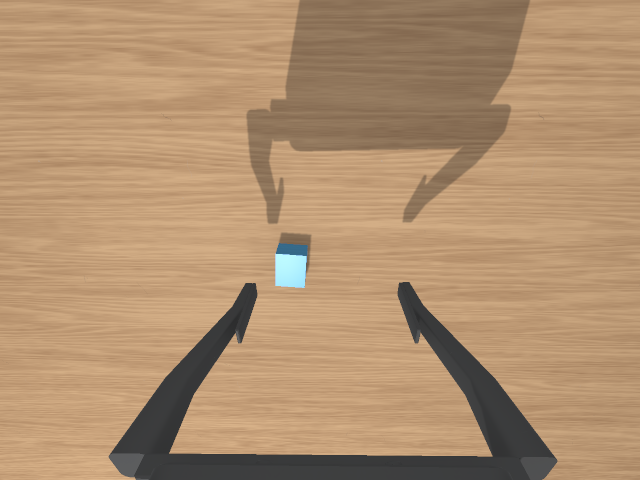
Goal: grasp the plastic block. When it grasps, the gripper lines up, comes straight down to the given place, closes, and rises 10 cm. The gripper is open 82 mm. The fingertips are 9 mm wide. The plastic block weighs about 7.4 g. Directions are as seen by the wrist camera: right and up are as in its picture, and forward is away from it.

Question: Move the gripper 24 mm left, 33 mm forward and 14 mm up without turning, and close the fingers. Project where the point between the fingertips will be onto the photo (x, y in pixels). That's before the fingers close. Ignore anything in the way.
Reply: (291, 260)

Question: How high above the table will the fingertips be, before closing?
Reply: 9 mm

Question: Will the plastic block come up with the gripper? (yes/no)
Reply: yes

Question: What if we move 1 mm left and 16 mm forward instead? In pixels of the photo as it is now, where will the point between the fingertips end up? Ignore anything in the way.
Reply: (324, 284)

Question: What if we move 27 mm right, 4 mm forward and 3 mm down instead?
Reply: (372, 291)

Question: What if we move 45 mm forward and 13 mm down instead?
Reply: (325, 295)

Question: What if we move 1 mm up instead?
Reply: (326, 287)

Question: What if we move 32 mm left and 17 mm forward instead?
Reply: (275, 283)

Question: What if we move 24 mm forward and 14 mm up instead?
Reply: (326, 261)

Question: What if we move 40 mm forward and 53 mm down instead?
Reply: (325, 351)
